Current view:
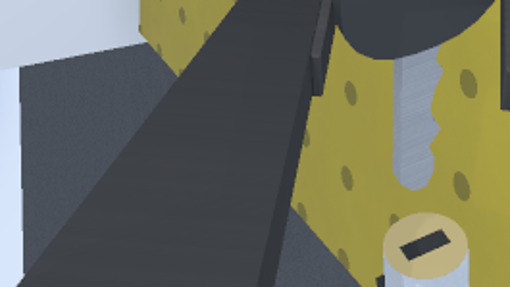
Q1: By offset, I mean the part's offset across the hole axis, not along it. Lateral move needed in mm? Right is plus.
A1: 0.9 mm

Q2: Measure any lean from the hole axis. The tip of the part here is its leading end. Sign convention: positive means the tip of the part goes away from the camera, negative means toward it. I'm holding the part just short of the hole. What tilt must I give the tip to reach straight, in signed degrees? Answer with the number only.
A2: -12

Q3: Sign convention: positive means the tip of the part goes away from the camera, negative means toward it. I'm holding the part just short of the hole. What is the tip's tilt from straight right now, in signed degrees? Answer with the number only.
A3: 12

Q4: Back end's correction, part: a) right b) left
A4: b

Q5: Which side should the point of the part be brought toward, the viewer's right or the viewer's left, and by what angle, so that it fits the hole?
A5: The viewer's right, 2°

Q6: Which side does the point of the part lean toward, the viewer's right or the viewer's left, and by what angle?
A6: The viewer's left, 2°

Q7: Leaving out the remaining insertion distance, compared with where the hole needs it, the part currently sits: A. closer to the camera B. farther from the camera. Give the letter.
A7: B

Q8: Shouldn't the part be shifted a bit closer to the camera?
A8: Yes

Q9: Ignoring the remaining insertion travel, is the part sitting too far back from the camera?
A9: Yes.
